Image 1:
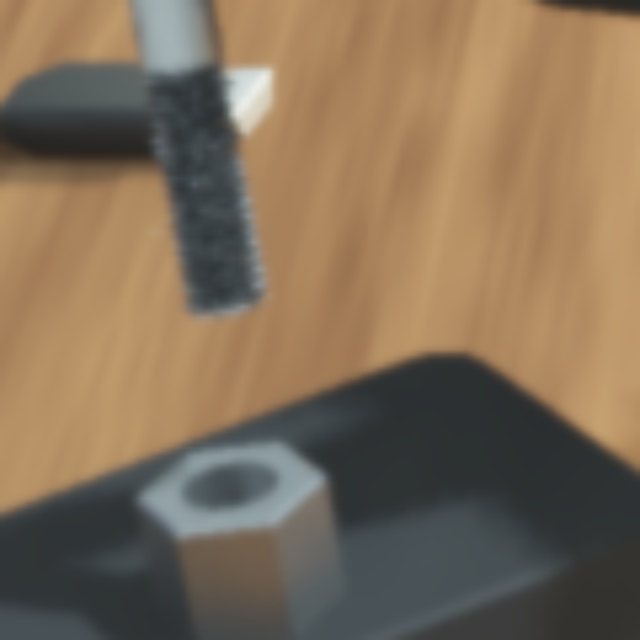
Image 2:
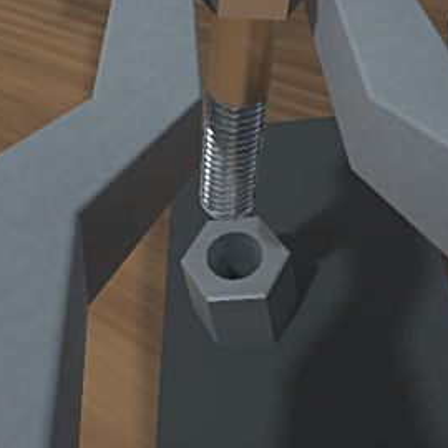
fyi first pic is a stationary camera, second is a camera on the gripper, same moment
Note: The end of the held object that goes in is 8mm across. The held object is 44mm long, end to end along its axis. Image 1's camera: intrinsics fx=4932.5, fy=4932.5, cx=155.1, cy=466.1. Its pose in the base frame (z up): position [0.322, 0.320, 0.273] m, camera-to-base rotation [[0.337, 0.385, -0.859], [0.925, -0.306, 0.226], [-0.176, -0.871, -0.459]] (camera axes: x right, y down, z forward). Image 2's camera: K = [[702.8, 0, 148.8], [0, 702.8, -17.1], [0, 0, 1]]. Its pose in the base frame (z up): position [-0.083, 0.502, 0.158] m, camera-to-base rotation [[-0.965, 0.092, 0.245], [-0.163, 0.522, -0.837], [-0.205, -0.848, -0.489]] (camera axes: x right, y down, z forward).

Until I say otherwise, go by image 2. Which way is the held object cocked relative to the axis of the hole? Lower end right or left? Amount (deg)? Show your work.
Lower end at [226, 199]
30 mm back along its center line: [242, 42]
If it were straight, that would be at [190, 30]
The difference has a component of 48.2 px right
At about 8.21 px/mm, that's 48.2 / 8.21 = 5.9 mm
Its tail end leans asin(5.9 / 30) = 11° that way, so its lower end points left
=> 11° left
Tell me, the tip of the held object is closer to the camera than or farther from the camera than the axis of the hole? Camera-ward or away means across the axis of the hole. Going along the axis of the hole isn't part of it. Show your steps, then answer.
Image 2: lower end at [226, 199], hole at [234, 255]
Image 1: lower end at [227, 307], hole at [229, 485]
Let g be the gap along the axis, d the offset away from image 2's camera, and s the offset to the right in image 2
s ≈ 0.7 mm
In image 2 it looks 7.6 mm out along the axis: 0.63 g + 0.78 d = 7.6
In image 1 it looks 16.0 mm out along the axis: 0.89 g - 0.23 d + 0.4 s = 16.0
Solving: g = 16.7 mm, d = -3.7 mm
=> Closer
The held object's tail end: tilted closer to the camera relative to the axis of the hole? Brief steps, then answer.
If it were straight, the held object would be seen about 43° from end-on
It's seen about 37° from end-on
Its tail end leans 43 - 37 = 6° closer to the camera, so its lower end points farther from the camera
=> Yes
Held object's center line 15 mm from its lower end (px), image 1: [198, 147]
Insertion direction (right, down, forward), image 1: [0.18, 0.87, 0.46]
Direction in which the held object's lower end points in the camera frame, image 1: [0.18, 0.95, 0.24]
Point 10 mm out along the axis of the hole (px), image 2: [224, 212]
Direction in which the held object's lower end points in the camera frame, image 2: [0.00, 0.81, 0.59]
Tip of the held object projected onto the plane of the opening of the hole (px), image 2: [242, 273]
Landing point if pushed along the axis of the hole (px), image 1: [258, 467]
